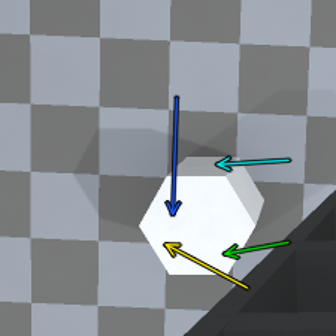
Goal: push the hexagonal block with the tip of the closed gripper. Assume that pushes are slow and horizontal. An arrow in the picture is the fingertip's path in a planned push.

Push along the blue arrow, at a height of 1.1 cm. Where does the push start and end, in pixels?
From (176, 97) to (172, 214)

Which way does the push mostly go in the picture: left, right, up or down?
down

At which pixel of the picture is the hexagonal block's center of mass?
(205, 212)

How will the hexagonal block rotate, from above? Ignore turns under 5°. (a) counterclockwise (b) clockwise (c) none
a
